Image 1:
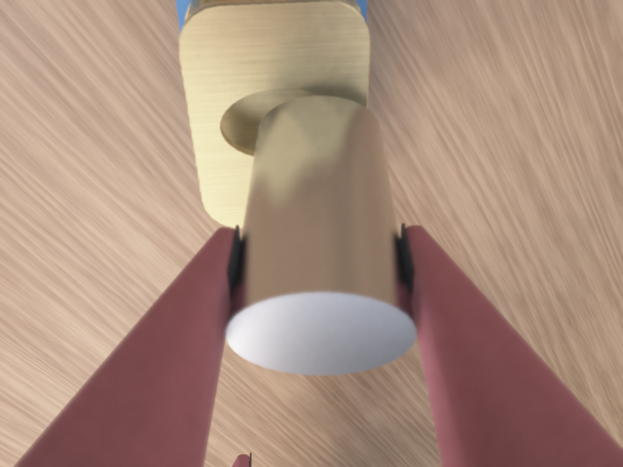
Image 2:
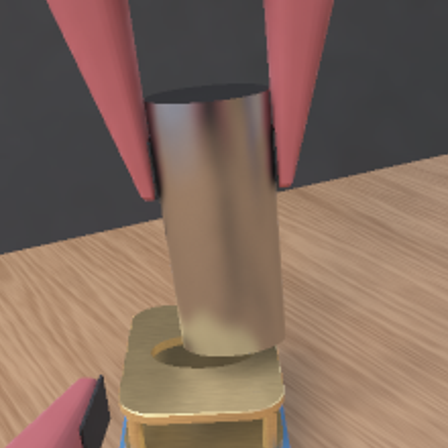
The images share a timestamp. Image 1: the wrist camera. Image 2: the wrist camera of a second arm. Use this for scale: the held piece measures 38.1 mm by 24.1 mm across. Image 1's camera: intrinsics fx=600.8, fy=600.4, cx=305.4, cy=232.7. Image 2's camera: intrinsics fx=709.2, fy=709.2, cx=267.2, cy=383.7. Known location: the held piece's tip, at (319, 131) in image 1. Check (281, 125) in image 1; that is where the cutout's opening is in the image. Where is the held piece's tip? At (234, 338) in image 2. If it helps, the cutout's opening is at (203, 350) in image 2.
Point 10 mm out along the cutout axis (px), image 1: (282, 140)
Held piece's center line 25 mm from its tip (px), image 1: (319, 174)
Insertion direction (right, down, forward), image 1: [-0.06, -0.61, 0.79]
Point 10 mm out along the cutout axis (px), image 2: (202, 326)
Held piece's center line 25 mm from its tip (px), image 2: (227, 276)
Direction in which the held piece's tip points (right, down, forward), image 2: [0.07, 0.83, 0.55]
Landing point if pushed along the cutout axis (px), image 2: (235, 349)
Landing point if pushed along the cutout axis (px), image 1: (317, 124)
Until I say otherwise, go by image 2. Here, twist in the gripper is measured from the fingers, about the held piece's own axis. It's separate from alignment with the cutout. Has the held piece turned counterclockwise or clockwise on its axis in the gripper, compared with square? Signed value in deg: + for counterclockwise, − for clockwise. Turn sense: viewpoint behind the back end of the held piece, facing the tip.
0
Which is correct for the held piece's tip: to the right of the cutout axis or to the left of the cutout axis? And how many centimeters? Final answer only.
1.2 cm right
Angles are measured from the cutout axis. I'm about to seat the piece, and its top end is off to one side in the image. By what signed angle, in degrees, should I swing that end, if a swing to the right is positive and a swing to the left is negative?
4°
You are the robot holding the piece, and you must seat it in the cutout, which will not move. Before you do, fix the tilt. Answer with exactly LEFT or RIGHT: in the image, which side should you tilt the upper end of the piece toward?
RIGHT
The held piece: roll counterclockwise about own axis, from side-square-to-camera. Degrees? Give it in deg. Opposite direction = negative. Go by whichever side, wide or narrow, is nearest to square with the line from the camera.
-1
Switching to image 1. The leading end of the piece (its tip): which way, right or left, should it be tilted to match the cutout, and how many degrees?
Left, 4°
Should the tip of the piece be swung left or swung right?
It should be swung left.
